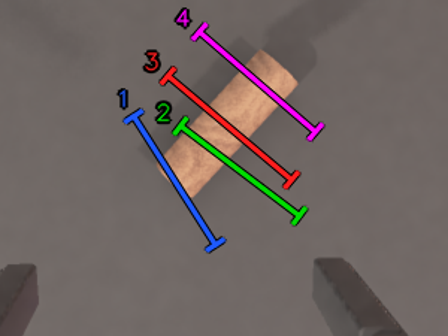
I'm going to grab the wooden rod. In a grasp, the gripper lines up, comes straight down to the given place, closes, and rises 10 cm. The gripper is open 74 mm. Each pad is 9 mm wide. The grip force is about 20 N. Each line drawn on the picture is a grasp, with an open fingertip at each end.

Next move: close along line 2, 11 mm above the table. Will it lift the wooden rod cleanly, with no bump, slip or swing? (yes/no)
yes
